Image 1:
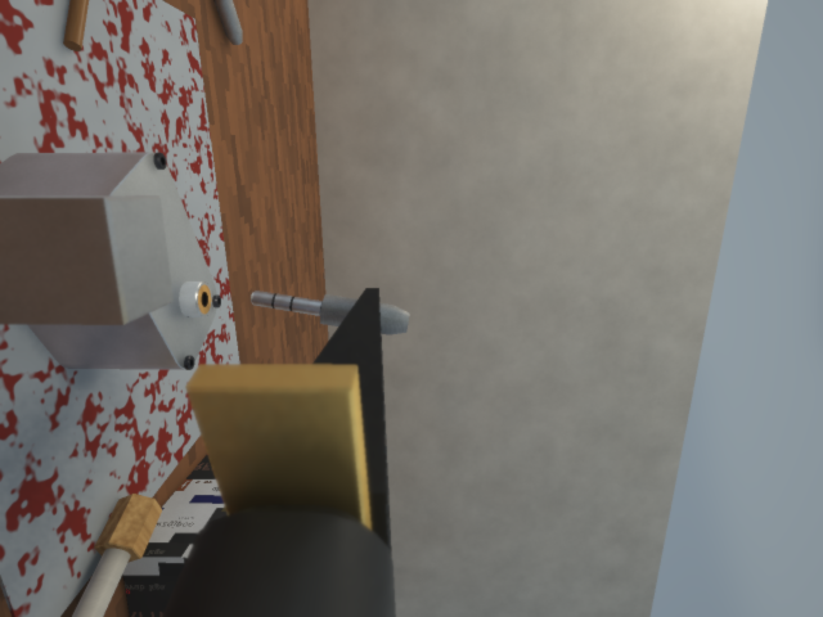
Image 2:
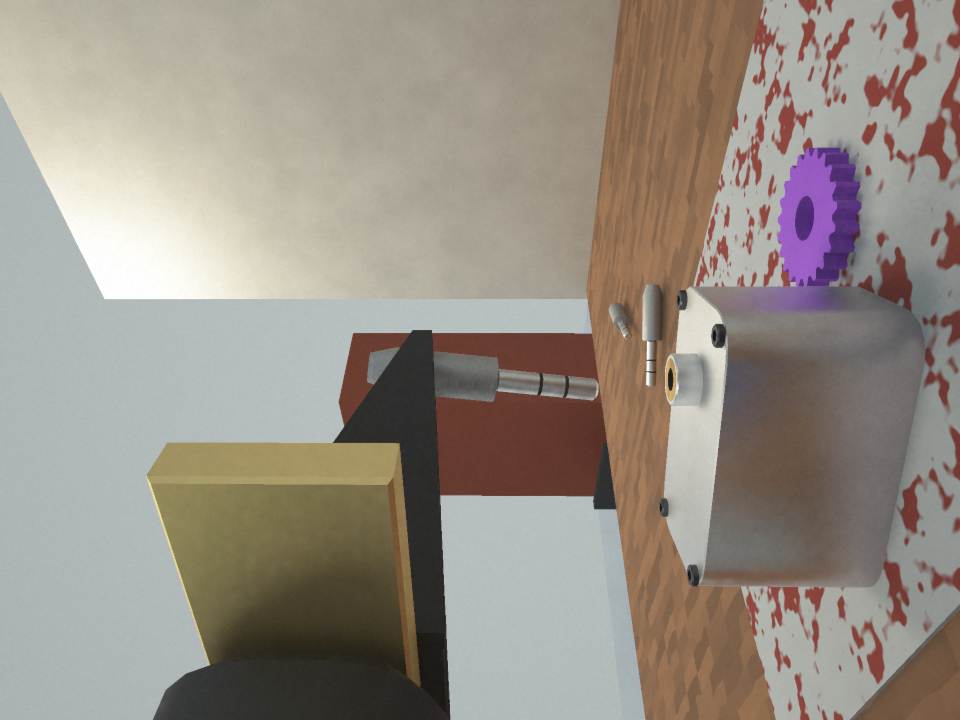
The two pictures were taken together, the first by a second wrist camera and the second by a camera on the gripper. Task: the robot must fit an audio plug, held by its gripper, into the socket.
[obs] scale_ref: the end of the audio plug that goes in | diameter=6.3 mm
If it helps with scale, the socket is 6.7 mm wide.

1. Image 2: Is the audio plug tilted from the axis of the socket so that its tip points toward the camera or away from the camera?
Away
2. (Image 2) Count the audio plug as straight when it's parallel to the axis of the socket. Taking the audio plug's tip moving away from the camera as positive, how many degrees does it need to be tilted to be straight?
-8°
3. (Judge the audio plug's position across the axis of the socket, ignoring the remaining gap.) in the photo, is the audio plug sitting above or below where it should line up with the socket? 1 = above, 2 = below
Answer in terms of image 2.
2
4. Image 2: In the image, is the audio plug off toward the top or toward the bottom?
Bottom
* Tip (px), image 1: x=252, y=297
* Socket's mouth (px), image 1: x=204, y=299
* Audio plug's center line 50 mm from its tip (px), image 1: x=371, y=316
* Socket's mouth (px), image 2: x=670, y=379
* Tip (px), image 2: x=596, y=389
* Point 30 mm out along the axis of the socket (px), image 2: x=567, y=379
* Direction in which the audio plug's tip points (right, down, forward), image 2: [0.99, 0.10, 0.11]
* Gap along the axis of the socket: 21.6 mm
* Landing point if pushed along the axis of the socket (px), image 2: x=671, y=390
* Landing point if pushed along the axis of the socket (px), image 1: x=201, y=297
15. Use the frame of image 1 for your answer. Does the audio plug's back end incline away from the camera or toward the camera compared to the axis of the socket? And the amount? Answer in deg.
Away, 1°
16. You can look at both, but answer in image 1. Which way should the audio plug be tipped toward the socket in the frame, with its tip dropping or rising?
dropping
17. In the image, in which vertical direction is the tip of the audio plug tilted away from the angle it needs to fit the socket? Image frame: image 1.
Up
